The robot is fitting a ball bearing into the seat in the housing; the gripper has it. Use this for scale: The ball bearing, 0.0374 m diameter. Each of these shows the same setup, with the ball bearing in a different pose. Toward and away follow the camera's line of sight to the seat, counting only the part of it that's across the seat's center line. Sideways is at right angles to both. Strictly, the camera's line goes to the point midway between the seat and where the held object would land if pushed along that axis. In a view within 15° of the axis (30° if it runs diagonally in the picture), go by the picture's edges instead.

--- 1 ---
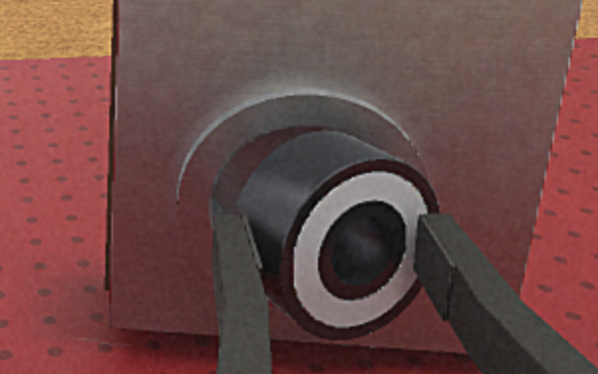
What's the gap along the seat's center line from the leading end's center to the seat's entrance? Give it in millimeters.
10 mm

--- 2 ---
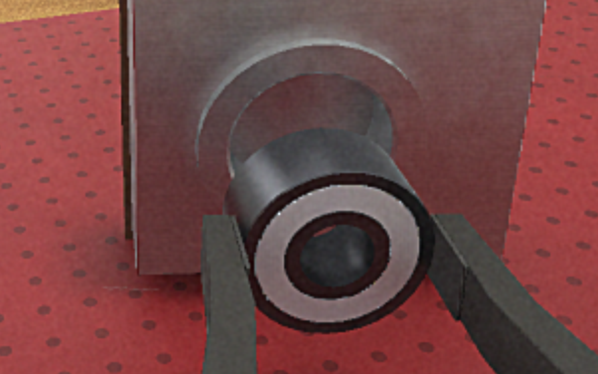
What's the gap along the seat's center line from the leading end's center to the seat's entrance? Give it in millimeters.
29 mm

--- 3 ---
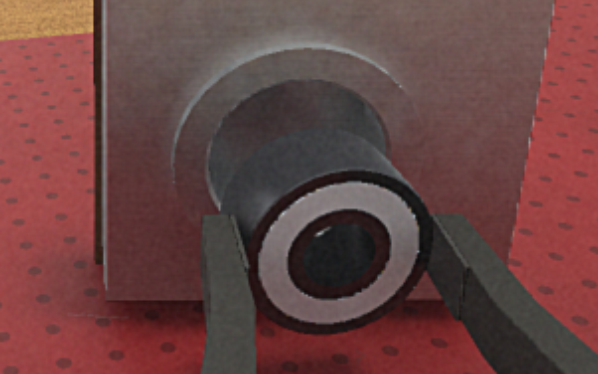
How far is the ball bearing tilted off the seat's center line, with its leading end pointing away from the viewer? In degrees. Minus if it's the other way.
-4
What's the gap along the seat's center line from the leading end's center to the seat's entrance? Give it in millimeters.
11 mm

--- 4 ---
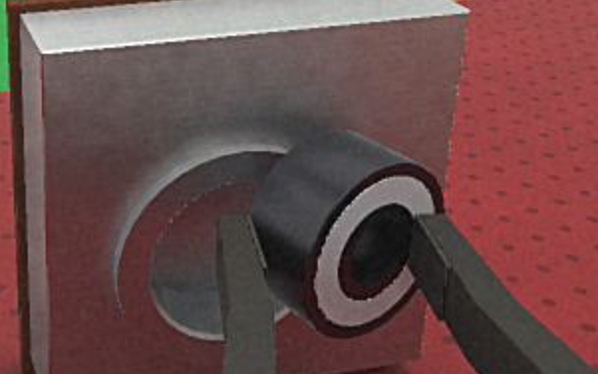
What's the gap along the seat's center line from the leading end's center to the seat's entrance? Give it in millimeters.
8 mm

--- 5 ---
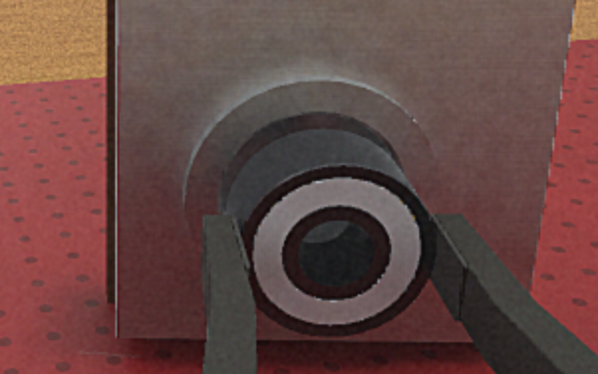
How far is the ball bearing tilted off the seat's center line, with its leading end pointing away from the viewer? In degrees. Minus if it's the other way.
0
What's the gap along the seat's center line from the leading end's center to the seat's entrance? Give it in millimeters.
6 mm

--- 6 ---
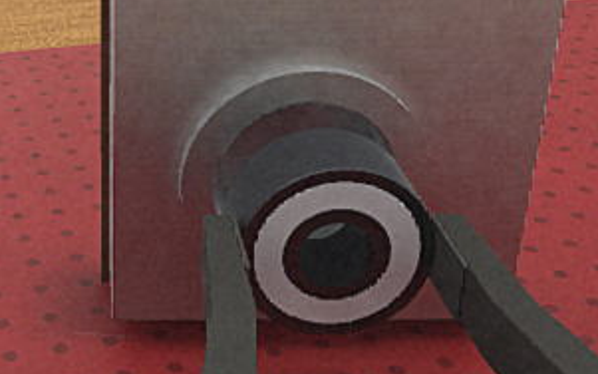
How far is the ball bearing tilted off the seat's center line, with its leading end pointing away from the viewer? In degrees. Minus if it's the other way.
0
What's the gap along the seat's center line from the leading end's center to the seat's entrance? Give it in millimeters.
10 mm

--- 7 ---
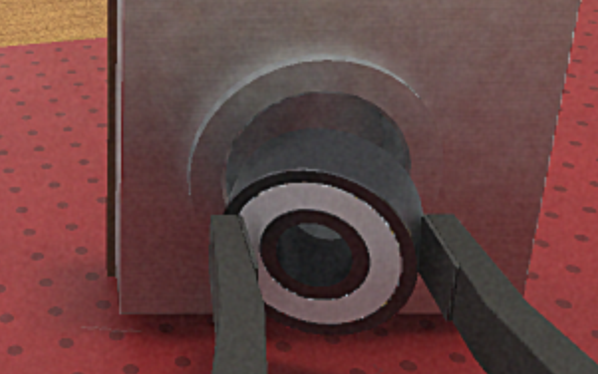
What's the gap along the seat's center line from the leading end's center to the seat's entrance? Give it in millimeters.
8 mm

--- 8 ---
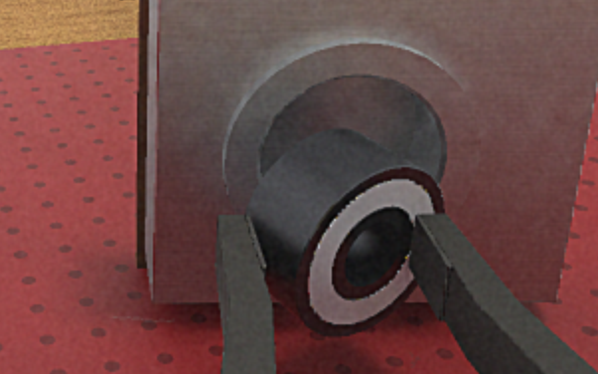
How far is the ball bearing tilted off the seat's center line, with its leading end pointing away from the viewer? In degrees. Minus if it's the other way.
-17
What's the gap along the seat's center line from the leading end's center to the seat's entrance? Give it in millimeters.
9 mm
